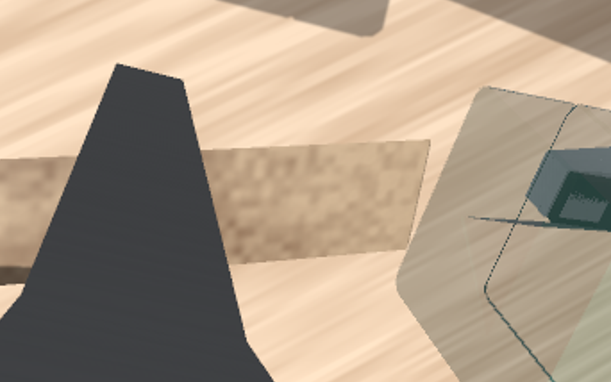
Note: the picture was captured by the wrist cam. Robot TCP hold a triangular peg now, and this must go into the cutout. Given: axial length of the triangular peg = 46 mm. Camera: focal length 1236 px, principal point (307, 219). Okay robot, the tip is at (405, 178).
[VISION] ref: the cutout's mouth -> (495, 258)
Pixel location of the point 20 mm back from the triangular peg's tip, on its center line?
(226, 189)
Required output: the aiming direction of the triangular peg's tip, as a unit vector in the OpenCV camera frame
[0.90, -0.07, 0.42]
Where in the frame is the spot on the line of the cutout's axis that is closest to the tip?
(476, 256)
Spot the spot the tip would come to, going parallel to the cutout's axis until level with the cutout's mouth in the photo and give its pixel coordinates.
(423, 181)
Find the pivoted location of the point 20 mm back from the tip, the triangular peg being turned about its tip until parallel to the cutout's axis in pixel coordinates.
(231, 153)
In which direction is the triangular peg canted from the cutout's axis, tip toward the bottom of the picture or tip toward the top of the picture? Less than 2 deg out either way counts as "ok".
up
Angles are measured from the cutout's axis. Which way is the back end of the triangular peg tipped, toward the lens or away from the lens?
Away from the lens
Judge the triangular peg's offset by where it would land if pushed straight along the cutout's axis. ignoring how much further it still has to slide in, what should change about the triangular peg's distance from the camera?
make it closer
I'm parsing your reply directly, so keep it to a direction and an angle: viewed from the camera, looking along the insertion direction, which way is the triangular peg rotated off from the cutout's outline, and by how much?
counterclockwise 3°
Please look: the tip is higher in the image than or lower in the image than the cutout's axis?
higher
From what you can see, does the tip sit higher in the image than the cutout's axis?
yes
